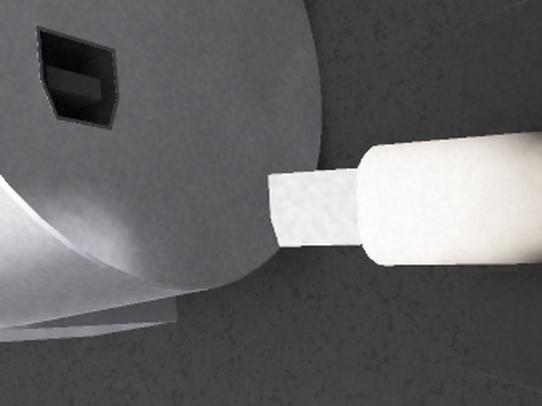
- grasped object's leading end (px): (292, 209)
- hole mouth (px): (80, 81)
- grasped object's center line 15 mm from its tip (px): (418, 203)
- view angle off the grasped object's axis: 54 deg
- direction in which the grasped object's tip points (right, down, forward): [-0.88, 0.03, 0.47]
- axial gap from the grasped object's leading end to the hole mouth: 11 mm
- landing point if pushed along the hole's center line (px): (208, 229)
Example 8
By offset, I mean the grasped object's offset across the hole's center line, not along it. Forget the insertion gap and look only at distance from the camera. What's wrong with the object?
Too far from the camera.
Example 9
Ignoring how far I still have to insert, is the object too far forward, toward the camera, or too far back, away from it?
It's too far back.
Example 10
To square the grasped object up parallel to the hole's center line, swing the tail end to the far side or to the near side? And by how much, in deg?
3 deg to the far side
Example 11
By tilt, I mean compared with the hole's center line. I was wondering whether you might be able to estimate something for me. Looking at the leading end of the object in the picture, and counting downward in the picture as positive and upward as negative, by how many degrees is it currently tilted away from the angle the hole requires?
-8°
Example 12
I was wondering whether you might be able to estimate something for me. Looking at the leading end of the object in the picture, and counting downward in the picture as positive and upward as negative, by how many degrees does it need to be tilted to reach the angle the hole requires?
+8°
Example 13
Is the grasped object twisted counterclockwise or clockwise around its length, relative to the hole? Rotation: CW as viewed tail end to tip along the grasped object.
counterclockwise
